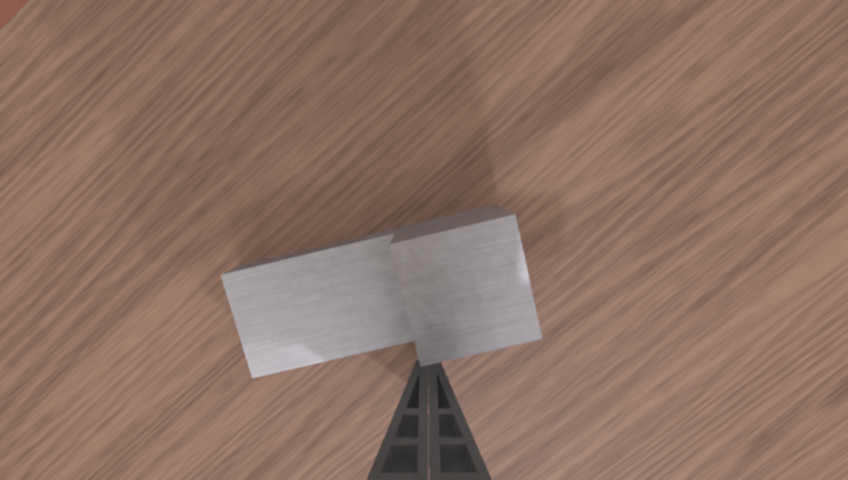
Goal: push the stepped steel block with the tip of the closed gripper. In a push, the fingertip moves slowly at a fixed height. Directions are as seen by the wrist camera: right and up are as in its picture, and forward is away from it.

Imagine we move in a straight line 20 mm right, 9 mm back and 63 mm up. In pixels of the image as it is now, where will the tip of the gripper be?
(485, 206)

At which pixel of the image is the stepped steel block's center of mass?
(406, 287)

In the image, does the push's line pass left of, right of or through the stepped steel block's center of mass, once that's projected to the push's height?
Right of it

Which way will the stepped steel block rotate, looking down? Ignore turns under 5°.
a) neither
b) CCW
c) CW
b
